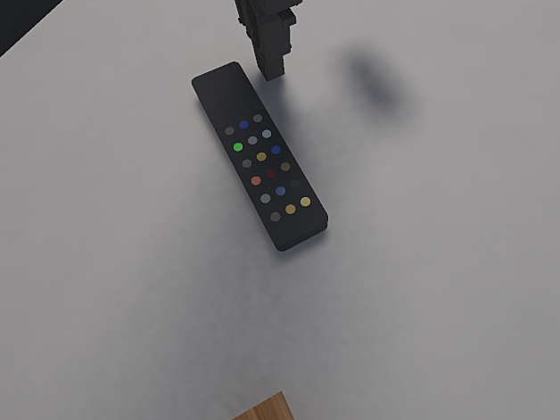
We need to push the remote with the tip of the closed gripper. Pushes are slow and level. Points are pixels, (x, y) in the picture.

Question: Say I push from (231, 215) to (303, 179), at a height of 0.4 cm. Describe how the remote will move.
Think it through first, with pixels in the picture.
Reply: In the picture, it goes mostly right.
The center of mass is at (256, 150).
The push's line passes below the center of mass.
Pushing right, below the center of mass, turns it counterclockwise.
Answer: It slides, and turns counterclockwise by about 30° (seen from above).
